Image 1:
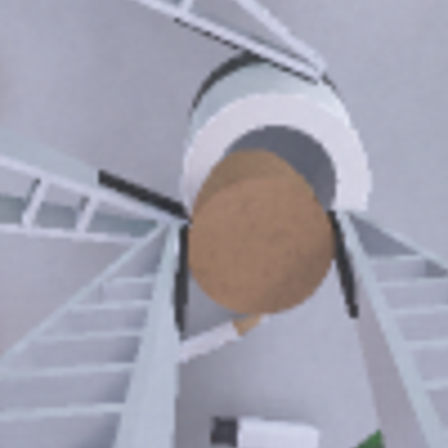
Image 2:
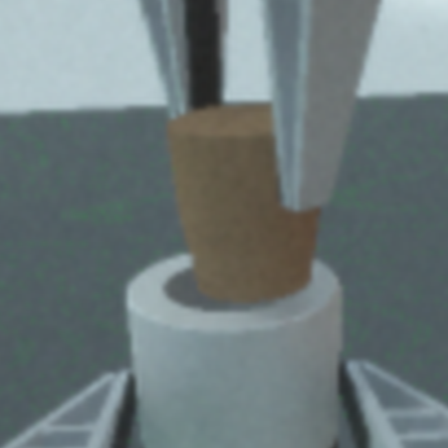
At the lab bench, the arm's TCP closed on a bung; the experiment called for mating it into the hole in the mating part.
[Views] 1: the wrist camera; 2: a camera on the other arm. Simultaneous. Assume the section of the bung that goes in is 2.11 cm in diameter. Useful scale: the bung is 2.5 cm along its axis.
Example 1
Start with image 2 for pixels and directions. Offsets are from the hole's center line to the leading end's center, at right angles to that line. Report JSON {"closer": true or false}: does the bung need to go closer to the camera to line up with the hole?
{"closer": false}

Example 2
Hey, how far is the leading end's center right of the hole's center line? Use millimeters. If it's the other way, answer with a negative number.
3.3

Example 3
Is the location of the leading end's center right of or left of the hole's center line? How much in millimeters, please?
Right, 3.3 mm
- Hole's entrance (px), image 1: (275, 185)
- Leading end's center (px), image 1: (251, 196)
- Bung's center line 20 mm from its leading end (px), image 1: (258, 237)
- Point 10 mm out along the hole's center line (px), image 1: (278, 204)
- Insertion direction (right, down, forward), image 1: [0.02, -0.32, 0.95]
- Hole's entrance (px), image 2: (232, 284)
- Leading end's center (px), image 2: (254, 281)
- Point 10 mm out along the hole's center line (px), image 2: (229, 222)
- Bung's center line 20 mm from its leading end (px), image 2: (246, 151)
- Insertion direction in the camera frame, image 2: [0.06, 0.90, 0.43]
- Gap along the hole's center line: 1.6 mm
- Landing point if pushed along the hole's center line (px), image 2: (254, 290)
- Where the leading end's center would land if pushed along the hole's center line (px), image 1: (251, 193)
